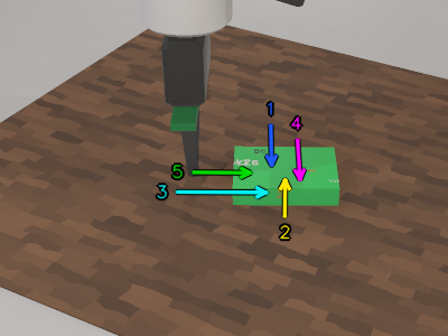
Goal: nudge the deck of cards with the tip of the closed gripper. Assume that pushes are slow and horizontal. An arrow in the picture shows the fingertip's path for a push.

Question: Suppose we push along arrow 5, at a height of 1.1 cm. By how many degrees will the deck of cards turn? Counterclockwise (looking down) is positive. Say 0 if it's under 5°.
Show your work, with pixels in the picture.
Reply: The push goes from (193, 172) to (250, 172).
In the picture, it goes mostly right.
The center of mass is at (285, 175).
The push's line passes through the center of mass.
Pushing right, through the center of mass, slides it with almost no turn.
Answer: 0
